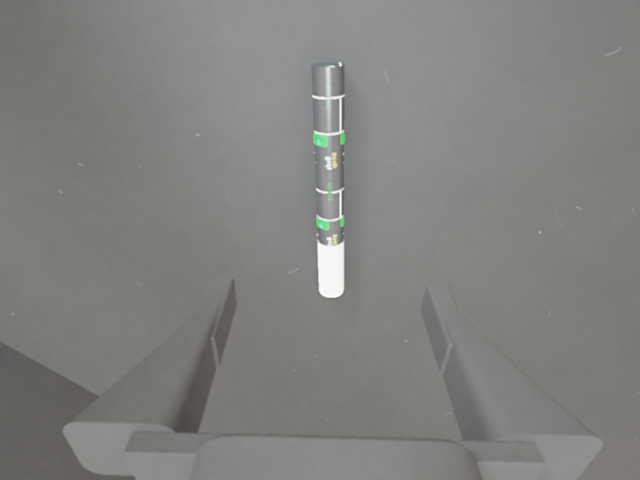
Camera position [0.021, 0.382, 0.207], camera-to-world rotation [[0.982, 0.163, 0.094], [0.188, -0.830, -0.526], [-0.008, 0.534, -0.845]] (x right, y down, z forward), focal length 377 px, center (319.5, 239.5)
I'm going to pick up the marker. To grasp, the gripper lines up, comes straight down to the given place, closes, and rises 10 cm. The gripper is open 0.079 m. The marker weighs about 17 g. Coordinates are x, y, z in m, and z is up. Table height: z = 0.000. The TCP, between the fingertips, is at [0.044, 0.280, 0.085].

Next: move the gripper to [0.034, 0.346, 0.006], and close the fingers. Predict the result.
It's held firmly, and lifts cleanly.
